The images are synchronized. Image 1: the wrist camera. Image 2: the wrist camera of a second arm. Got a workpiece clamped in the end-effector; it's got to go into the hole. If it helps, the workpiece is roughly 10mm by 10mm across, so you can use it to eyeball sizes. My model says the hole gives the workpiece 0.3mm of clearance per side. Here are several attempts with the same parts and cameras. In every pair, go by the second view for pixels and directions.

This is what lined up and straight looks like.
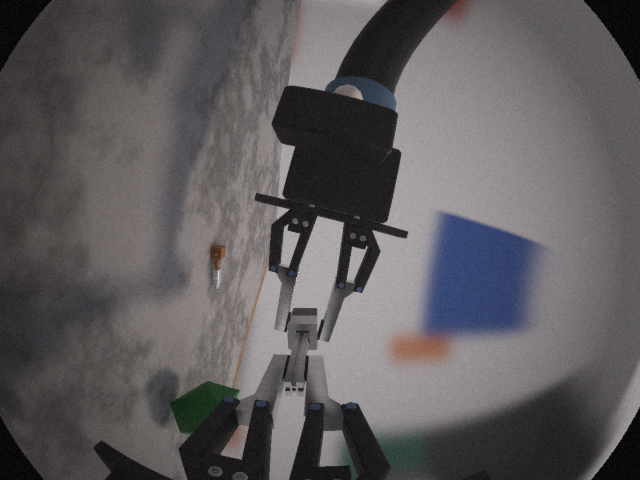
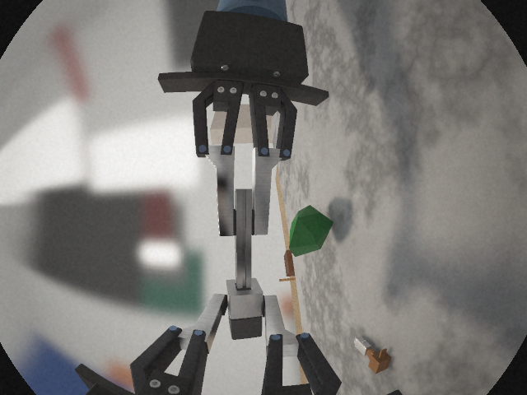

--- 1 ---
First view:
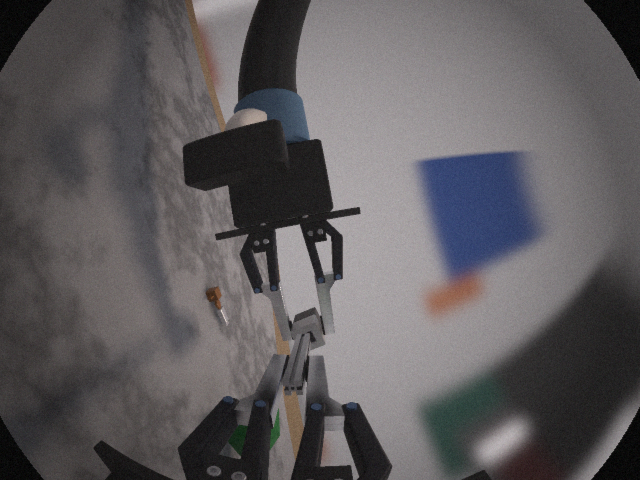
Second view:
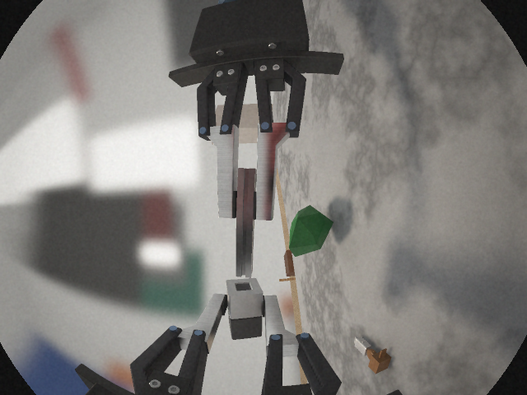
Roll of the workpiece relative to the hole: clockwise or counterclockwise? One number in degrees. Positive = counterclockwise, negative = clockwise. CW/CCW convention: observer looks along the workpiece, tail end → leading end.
-17.8
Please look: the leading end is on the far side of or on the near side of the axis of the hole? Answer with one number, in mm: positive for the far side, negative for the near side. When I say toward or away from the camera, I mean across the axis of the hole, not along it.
-7
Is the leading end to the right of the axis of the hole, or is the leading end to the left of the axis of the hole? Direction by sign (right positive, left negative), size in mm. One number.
1
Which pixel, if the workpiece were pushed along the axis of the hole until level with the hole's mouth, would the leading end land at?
(244, 290)
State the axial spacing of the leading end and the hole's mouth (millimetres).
14 mm

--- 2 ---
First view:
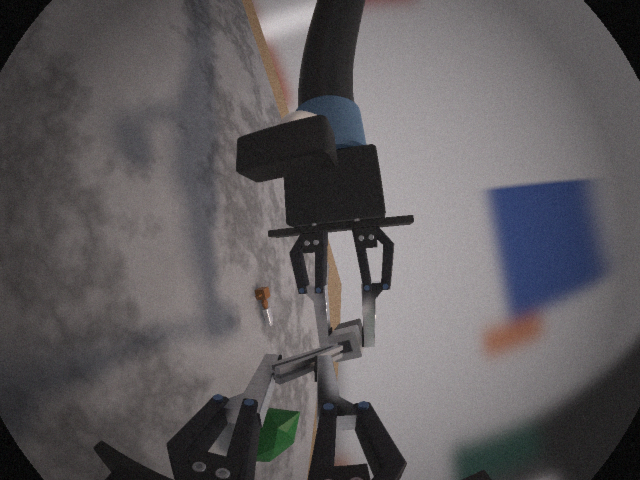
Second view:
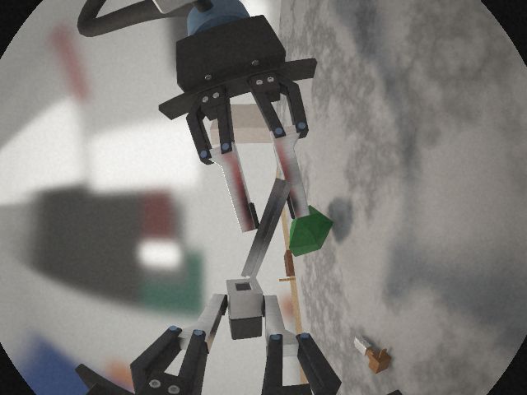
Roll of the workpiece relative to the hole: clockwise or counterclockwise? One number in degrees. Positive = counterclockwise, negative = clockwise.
-18.5
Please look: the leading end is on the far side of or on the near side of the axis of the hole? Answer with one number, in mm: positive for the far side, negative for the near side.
-2
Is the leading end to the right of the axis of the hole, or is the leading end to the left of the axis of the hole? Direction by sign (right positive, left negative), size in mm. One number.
4
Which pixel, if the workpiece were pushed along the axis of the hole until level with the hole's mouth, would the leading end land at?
(248, 287)
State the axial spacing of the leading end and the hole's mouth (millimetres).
11 mm

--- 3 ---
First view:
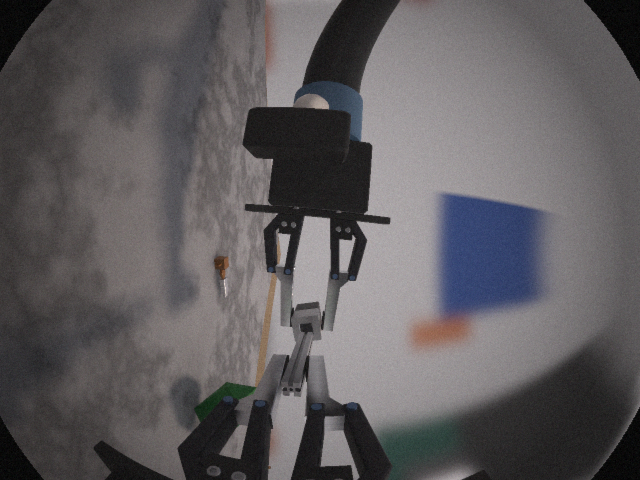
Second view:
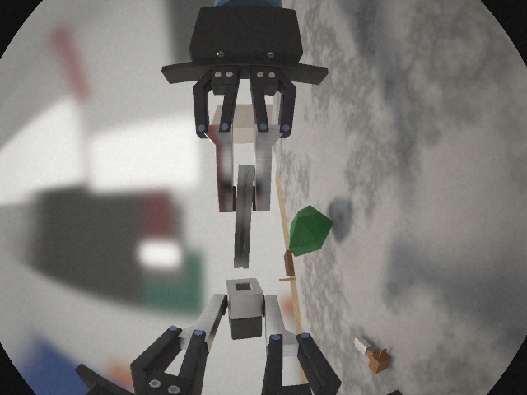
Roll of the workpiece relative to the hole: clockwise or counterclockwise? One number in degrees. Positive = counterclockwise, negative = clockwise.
-6.7
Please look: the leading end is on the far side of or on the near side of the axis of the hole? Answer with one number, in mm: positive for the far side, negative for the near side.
0
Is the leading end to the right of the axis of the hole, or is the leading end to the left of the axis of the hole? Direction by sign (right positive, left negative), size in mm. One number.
-1
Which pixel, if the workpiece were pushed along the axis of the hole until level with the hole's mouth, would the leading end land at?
(241, 286)
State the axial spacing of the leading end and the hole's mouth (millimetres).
17 mm
